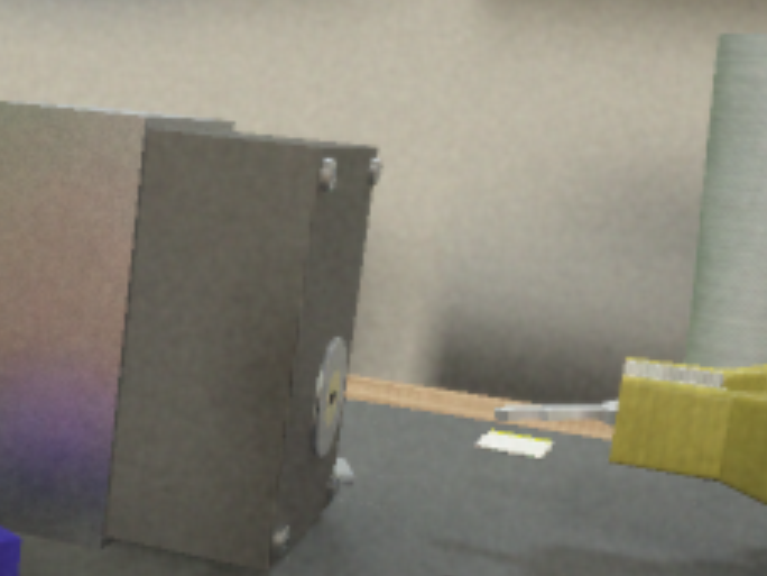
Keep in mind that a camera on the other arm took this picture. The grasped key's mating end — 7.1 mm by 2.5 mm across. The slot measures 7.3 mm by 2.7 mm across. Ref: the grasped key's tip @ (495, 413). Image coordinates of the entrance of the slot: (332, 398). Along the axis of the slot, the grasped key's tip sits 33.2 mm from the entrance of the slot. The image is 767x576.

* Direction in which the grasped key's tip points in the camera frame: [-0.93, 0.02, 0.37]
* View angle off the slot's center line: 79.6 deg
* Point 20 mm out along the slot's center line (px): (421, 413)
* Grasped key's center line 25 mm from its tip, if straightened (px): (607, 432)
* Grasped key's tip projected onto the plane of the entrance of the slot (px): (355, 390)

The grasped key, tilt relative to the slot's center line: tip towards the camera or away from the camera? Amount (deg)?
Away, 1.4 deg

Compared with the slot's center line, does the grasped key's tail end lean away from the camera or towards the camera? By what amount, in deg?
Towards, 1.4 deg

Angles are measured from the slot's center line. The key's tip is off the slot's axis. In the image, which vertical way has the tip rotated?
Down

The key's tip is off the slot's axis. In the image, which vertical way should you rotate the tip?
Up

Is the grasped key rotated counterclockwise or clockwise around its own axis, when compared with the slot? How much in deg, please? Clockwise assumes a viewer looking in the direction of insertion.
Hard to tell from this view: probably between 10.0 deg clockwise and 42.0 deg counterclockwise. A closer look or another angle would help.

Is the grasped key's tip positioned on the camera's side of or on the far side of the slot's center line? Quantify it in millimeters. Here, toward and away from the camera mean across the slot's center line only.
Hard to tell from this view: somewhere between 19.0 mm to the far side and 37.0 mm to the far side. A closer look or another angle would help.
